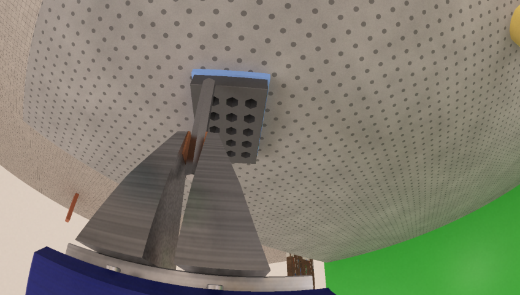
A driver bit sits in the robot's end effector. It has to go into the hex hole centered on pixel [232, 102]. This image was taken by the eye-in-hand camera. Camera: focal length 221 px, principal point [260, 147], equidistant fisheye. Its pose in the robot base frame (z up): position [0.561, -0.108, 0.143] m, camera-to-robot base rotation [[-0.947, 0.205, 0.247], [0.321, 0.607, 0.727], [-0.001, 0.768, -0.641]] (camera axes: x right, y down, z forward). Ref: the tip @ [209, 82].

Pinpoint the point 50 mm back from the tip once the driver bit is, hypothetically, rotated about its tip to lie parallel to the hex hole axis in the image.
[192, 140]
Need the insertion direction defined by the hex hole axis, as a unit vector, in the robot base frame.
[0.00, 0.00, -1.00]
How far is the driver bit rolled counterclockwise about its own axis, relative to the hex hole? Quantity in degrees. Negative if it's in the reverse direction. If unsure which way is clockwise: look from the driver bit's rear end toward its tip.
2
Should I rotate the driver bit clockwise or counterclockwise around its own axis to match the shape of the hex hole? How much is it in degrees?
clockwise, 2 degrees
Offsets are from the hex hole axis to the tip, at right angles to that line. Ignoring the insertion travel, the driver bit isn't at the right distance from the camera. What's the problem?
It's too close to the camera.
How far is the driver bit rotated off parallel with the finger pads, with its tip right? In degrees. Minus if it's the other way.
-2
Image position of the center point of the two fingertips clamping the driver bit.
[199, 137]
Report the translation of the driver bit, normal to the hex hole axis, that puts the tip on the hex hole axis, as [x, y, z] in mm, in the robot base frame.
[-5.2, 23.8, 0.0]
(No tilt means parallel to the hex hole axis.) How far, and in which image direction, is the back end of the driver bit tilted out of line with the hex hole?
3° to the right
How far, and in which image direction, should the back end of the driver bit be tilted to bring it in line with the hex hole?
3° to the left
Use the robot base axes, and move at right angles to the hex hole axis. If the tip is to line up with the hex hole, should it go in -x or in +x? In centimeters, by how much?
-x, 0.52 cm
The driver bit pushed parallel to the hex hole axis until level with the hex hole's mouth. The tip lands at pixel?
[210, 78]
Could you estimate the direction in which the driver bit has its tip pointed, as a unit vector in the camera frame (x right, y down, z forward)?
[-0.03, -0.83, 0.56]
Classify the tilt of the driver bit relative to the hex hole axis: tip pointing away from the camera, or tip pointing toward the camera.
toward
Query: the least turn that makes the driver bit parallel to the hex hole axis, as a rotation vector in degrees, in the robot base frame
[6, 0, 0]
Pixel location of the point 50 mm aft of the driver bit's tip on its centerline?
[197, 146]
